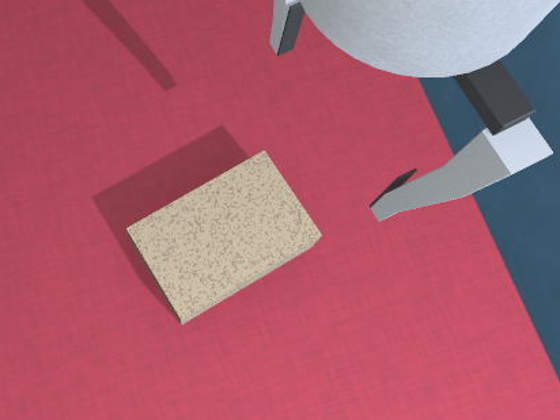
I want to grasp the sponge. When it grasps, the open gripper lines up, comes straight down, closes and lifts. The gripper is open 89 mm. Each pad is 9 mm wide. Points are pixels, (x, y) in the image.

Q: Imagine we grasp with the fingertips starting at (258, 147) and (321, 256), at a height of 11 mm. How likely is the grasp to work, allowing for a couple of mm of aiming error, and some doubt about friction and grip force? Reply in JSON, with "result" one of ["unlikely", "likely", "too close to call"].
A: {"result": "too close to call"}
